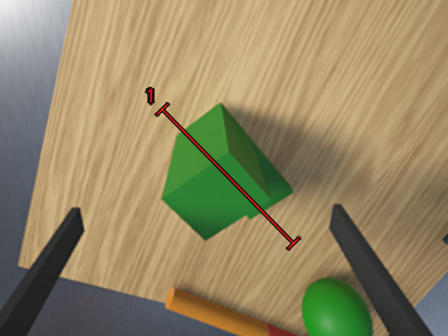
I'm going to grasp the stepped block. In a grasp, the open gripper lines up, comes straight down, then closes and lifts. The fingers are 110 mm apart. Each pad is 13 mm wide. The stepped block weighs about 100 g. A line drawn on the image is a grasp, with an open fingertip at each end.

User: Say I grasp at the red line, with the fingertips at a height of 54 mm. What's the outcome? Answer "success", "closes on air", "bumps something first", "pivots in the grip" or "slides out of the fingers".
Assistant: success
